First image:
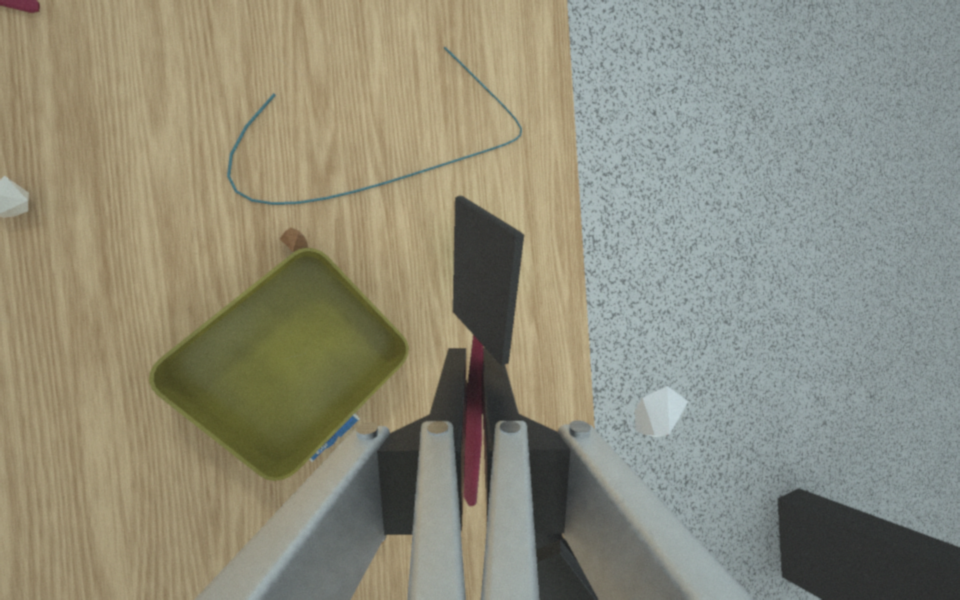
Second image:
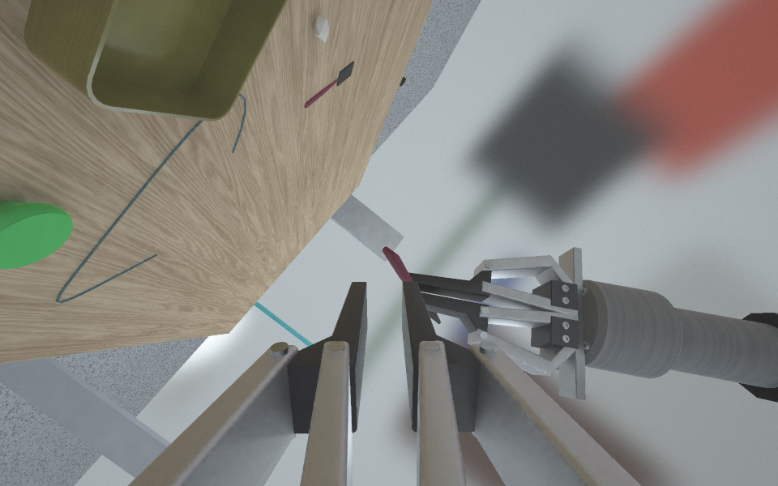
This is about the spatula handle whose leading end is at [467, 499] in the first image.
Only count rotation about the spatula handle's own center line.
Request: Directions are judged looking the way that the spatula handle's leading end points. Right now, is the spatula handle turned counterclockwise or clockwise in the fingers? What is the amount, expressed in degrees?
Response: Counterclockwise, 30°

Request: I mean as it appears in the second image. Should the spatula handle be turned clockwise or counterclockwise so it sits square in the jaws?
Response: Counterclockwise

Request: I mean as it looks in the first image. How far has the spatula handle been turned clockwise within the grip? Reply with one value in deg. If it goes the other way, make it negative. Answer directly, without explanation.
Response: -30
